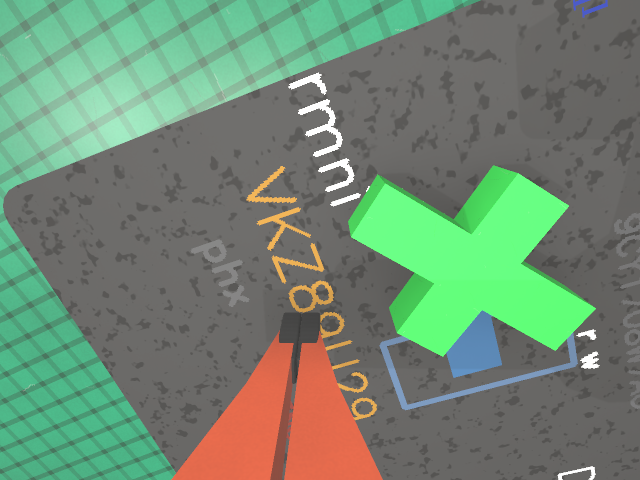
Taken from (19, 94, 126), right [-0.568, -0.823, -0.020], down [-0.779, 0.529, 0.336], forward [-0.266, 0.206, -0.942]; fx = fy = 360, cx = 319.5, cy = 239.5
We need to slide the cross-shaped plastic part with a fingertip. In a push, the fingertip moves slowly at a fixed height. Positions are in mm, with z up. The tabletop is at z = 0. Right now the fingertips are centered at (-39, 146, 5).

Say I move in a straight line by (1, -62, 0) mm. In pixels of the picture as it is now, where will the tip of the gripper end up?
(445, 236)

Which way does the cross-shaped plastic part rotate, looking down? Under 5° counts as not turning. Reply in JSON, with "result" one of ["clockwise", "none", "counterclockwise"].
{"result": "clockwise"}
